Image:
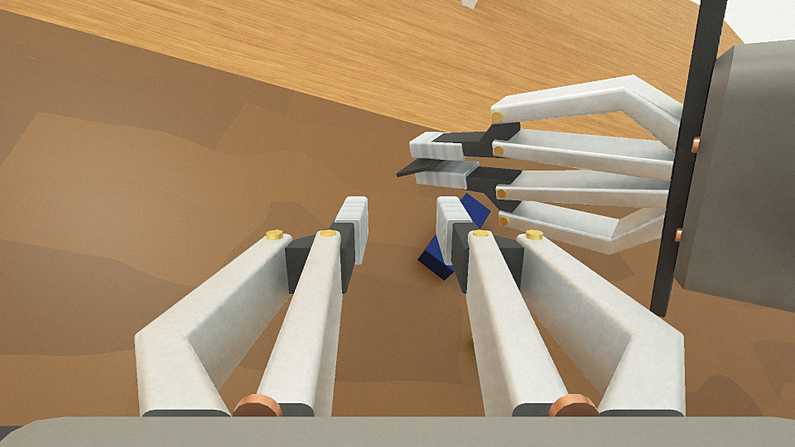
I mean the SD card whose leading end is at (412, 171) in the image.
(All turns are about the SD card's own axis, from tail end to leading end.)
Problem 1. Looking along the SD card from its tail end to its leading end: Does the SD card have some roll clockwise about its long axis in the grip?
yes
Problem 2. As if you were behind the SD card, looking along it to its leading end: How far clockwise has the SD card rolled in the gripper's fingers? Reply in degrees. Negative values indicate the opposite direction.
15.7
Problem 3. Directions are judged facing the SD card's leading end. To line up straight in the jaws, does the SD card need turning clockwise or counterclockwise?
clockwise
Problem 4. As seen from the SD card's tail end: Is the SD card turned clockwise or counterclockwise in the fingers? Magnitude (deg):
15.7° clockwise
